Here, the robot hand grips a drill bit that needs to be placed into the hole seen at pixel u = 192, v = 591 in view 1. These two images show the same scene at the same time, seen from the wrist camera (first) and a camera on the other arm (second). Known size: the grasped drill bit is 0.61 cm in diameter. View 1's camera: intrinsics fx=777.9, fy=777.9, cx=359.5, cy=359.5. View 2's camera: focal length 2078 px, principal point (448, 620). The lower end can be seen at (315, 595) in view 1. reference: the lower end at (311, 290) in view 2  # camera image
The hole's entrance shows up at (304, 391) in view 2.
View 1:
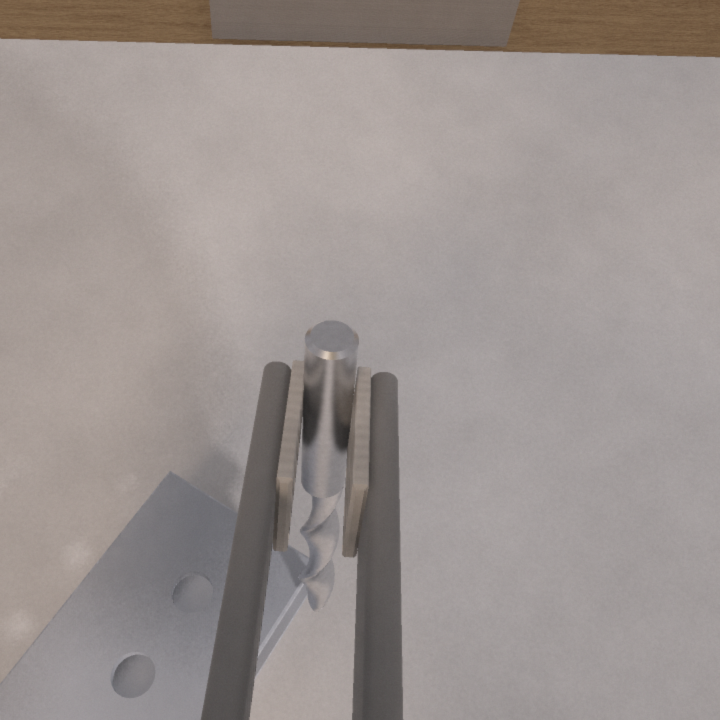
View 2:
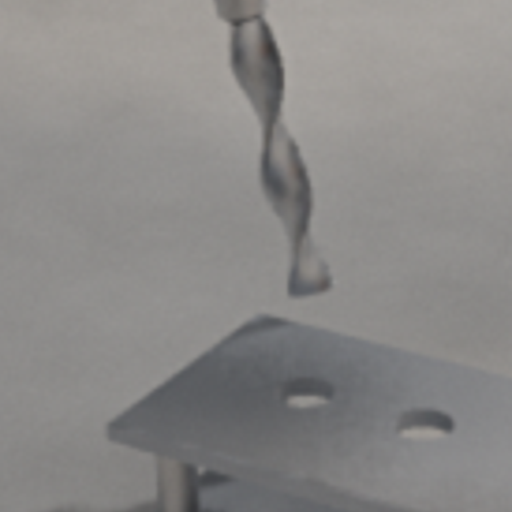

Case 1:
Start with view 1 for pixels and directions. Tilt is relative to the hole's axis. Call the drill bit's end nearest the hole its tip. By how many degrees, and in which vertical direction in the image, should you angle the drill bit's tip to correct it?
11.1° up
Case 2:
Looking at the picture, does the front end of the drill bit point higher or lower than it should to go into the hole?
lower
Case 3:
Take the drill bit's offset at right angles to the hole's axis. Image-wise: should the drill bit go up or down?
Up
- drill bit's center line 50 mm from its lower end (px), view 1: (326, 418)
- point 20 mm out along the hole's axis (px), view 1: (180, 558)
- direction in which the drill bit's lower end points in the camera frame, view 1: [-0.07, 0.67, 0.74]
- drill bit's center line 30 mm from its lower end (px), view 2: (256, 62)
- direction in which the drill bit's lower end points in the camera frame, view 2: [0.18, 0.79, 0.58]
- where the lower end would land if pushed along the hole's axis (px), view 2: (312, 310)
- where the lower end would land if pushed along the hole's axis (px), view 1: (314, 599)
